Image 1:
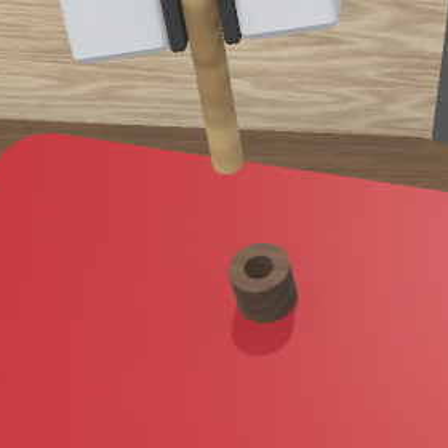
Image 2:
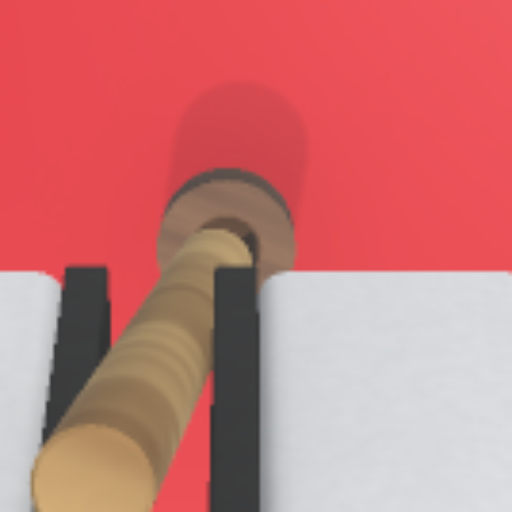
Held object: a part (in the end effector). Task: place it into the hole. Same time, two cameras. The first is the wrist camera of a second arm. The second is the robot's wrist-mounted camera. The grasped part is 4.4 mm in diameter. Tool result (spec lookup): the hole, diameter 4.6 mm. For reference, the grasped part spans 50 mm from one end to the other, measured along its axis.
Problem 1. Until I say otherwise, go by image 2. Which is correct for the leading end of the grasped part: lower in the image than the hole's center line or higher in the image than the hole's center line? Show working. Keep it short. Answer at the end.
Tip at (214, 265), hole at (226, 249)
Gap along the axis ≈ 26.8 mm
Pushed straight in, it lands at (220, 207)
Its miss has a component of 42.1 px toward the top of the picture
Scale that way ≈ 14.03 px/mm
Offset = 42.1 / 14.03 = 3.0 mm
So: higher
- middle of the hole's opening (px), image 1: (258, 266)
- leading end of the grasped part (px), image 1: (228, 163)
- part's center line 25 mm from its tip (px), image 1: (203, 26)
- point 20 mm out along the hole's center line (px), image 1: (234, 180)
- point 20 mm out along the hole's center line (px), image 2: (222, 297)
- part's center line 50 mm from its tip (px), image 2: (92, 486)
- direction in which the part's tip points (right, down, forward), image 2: [0.07, -0.15, 0.99]
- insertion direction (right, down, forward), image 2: [0.00, -0.15, 0.99]
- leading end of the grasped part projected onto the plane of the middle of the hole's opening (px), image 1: (261, 281)
